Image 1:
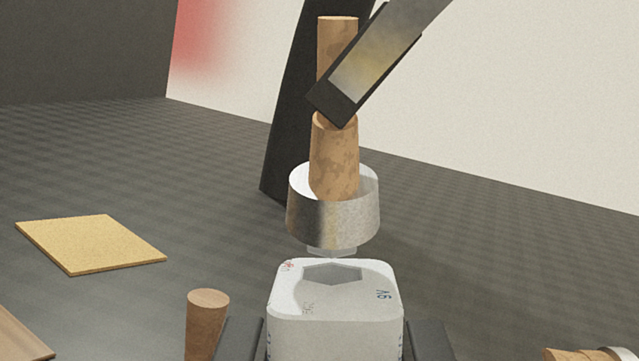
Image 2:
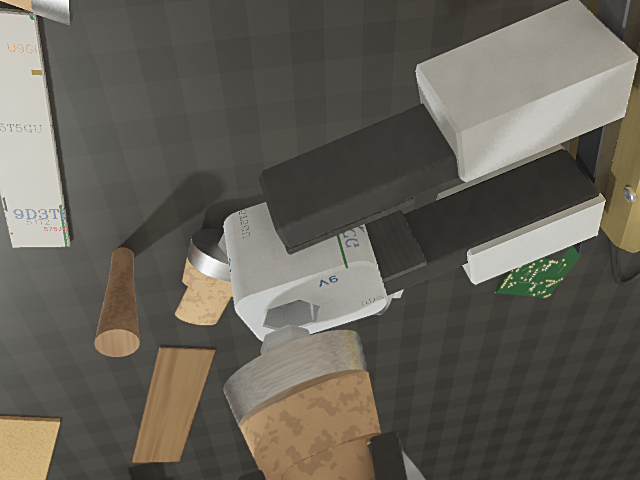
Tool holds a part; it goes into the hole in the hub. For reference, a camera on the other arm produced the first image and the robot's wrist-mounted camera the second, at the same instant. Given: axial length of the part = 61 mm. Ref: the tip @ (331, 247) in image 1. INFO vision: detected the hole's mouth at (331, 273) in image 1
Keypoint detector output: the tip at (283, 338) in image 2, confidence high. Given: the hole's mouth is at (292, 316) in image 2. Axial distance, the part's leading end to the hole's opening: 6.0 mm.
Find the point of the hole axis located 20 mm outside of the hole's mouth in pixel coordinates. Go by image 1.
(332, 201)
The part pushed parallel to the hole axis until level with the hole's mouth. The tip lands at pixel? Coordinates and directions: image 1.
(331, 268)
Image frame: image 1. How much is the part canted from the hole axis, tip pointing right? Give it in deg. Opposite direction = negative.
-1
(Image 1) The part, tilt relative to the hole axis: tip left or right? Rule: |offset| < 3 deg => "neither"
neither
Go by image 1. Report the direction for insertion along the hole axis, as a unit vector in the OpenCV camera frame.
[-0.01, 0.98, 0.19]
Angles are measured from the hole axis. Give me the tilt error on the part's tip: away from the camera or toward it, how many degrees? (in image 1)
Away from the camera, 7°
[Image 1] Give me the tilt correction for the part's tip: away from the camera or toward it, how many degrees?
Toward the camera, 7°
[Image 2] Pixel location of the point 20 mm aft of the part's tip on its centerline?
(304, 400)
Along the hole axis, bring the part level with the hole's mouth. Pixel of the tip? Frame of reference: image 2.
(280, 320)
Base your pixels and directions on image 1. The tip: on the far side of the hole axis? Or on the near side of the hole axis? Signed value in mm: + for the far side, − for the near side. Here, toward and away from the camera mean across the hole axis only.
3.7
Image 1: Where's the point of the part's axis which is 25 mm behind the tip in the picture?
(334, 159)
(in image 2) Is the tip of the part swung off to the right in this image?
No.
